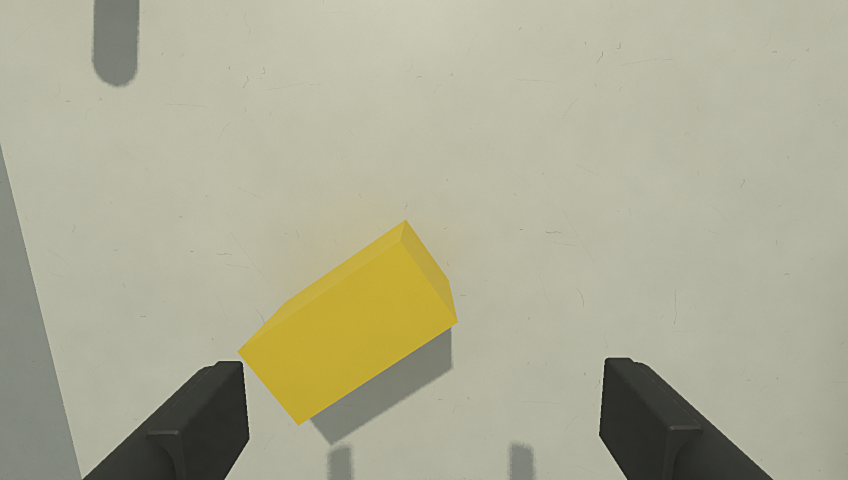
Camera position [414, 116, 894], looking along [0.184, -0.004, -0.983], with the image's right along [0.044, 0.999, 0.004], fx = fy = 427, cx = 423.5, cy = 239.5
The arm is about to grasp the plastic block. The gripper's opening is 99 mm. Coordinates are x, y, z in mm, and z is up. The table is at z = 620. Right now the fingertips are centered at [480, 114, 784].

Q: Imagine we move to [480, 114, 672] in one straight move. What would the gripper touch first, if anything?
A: The plastic block

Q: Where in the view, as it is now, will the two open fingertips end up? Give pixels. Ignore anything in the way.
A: [331, 285] and [515, 283]

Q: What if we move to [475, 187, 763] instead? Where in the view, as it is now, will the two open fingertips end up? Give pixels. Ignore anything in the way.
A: [495, 341] and [797, 338]

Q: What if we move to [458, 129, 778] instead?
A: [300, 316] and [649, 313]
